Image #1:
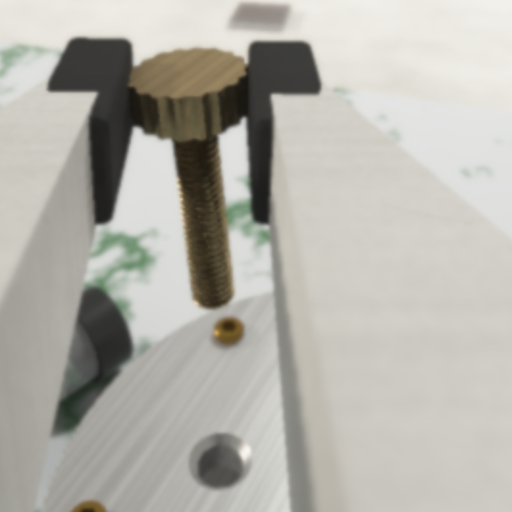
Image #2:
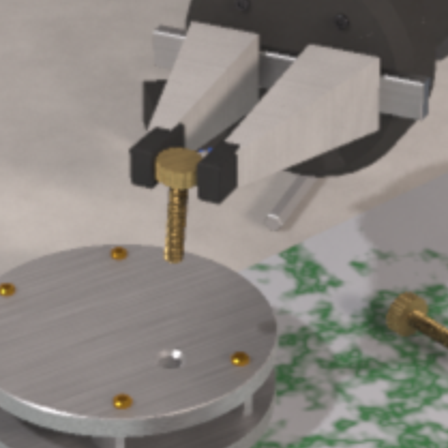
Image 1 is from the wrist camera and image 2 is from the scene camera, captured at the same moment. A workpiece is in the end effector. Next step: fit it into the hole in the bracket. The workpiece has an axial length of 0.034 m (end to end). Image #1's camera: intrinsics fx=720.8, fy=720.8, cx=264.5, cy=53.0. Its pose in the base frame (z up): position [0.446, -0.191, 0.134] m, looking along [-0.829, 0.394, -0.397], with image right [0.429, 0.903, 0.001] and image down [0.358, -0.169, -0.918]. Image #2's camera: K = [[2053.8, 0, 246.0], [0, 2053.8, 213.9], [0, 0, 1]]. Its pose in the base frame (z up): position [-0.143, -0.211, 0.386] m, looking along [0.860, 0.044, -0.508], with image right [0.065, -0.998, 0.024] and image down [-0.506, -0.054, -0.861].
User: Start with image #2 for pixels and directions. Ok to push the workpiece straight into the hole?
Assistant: Not yet. Swing the workpiece's back end 3° left, pivoting on its lower end. Move the workpiece 1.0 mm left and 1.8 mm toward the camera. Then push it straight in.

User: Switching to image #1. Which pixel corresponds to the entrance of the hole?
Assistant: (220, 460)

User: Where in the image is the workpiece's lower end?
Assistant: (213, 295)

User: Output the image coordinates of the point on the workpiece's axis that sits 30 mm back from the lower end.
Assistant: (190, 100)

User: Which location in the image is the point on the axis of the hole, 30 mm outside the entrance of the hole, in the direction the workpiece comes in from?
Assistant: (215, 314)

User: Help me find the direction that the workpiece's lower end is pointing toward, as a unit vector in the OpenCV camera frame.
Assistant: [0.06, 0.92, 0.40]

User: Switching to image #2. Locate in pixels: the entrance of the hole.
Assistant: (169, 359)

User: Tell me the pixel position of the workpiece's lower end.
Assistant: (173, 258)

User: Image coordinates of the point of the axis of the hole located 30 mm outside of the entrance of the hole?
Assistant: (170, 276)

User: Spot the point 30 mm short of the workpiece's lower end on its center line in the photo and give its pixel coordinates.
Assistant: (180, 172)

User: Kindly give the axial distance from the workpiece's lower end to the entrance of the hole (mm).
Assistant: 35.2 mm

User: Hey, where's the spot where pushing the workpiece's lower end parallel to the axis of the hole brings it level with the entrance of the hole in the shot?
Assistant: (173, 356)

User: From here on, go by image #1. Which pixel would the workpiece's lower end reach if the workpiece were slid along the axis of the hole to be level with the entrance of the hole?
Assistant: (219, 472)
